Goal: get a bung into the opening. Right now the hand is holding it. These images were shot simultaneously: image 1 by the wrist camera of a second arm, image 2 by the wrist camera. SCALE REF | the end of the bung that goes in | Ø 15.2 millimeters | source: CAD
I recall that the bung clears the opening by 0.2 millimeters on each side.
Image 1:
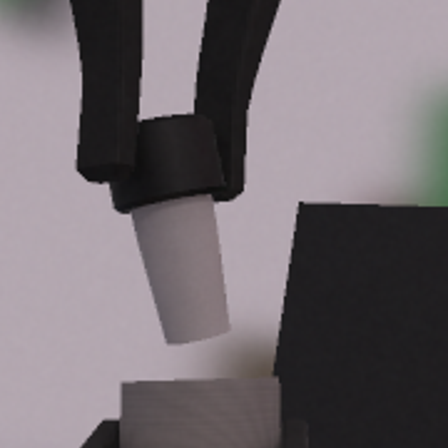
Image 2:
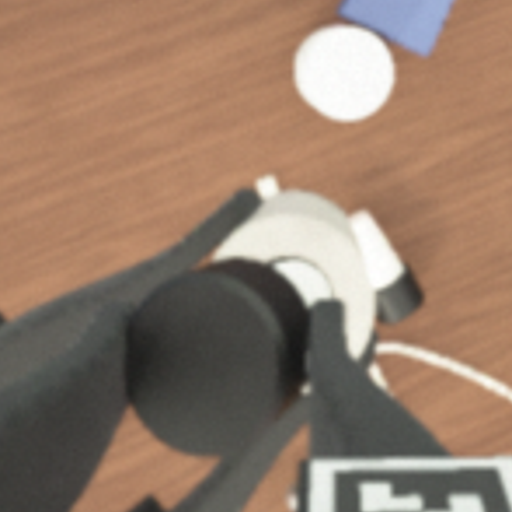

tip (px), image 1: [198, 336]
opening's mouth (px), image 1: [200, 379]
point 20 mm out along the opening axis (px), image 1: [200, 269]
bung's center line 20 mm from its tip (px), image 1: [177, 232]
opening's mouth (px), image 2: [287, 304]
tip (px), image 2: [294, 301]
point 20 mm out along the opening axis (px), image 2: [284, 333]
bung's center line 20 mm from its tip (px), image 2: [254, 328]
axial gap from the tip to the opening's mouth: 8 mm
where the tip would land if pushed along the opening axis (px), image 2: [295, 291]
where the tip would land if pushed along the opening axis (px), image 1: [198, 379]
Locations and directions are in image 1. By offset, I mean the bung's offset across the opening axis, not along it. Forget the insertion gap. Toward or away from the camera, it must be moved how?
Toward the camera
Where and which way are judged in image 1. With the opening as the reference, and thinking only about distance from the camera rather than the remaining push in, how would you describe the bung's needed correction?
Closer to the camera
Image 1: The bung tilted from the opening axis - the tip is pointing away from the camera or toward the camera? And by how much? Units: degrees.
10 deg away
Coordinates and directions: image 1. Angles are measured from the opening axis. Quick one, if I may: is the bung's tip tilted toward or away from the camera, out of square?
Away
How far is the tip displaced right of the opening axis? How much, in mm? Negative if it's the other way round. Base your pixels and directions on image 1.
0
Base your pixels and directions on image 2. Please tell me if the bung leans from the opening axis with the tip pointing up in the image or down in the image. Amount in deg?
0 deg
